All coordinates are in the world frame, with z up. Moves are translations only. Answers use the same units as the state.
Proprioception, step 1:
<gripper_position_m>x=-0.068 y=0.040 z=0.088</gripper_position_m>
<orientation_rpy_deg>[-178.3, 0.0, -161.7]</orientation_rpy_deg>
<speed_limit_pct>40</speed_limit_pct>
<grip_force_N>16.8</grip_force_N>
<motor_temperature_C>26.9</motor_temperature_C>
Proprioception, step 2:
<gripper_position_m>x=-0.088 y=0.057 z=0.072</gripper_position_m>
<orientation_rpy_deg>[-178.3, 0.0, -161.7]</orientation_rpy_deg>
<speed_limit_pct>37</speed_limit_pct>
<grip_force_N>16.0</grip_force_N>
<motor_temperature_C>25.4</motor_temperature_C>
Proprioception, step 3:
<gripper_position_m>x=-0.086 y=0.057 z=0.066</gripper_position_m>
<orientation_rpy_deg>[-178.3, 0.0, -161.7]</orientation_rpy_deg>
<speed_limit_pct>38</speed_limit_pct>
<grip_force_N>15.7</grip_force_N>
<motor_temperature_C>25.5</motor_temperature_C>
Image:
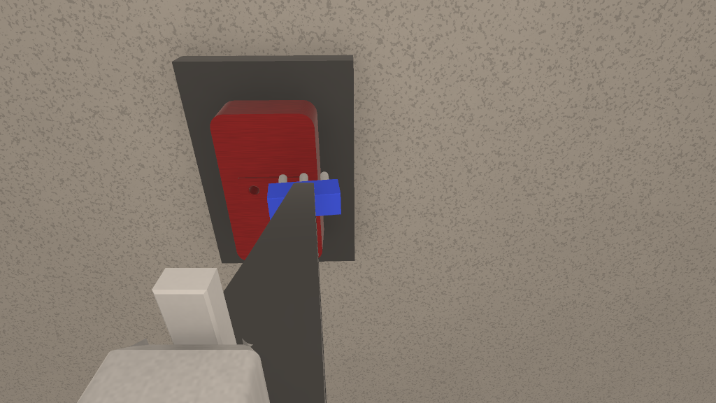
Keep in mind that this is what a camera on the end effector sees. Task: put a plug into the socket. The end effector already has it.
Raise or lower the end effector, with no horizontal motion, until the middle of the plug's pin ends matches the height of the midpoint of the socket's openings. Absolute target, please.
x=-0.086 y=0.057 z=0.061
